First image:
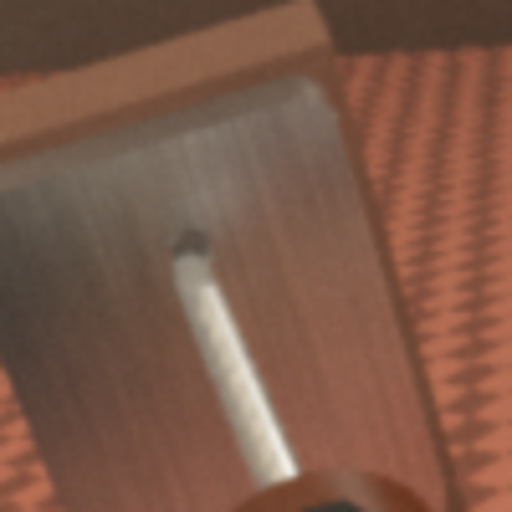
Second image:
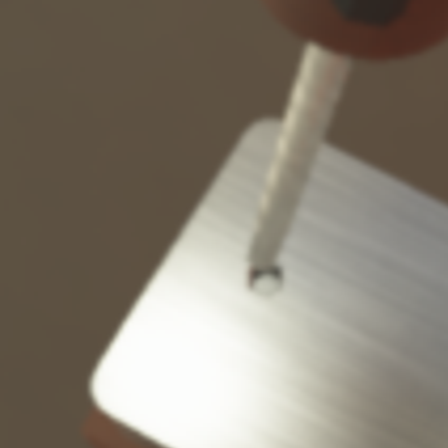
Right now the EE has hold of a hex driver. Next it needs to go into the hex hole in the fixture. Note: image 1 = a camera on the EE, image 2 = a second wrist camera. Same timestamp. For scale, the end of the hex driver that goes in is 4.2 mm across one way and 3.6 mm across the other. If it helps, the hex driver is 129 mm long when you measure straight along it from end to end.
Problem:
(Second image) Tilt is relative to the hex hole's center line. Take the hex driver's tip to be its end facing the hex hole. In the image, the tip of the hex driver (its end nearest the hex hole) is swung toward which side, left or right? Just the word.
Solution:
left
